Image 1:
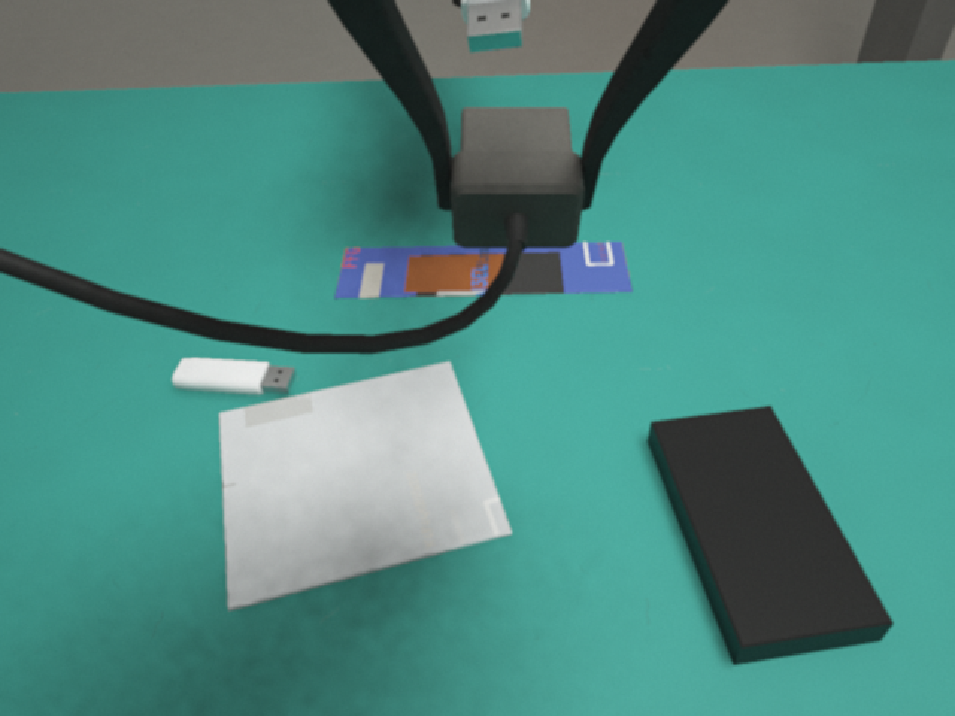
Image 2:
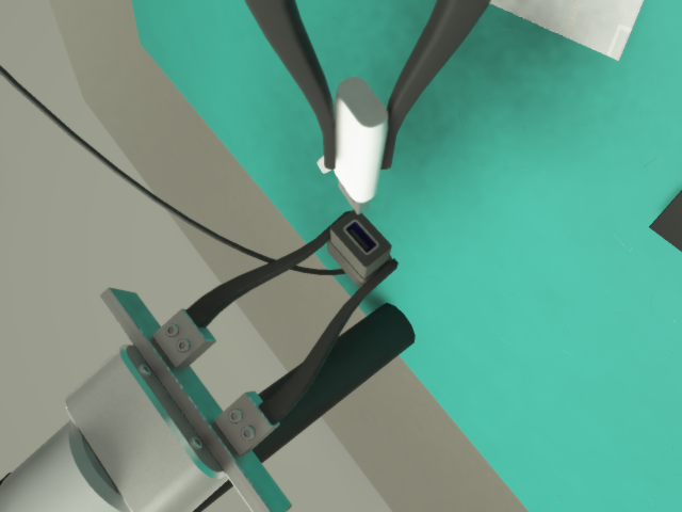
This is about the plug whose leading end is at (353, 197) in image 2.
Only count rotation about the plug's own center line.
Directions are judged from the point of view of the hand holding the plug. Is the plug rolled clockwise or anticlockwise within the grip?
anticlockwise

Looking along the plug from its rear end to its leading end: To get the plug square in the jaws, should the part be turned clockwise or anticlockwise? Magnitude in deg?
clockwise, 31.7 degrees

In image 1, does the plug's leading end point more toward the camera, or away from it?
toward

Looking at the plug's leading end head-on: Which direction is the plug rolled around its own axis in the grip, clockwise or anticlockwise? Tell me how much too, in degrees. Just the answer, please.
clockwise, 31.7 degrees

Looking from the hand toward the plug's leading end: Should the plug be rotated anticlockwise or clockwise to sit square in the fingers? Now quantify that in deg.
clockwise, 31.7 degrees
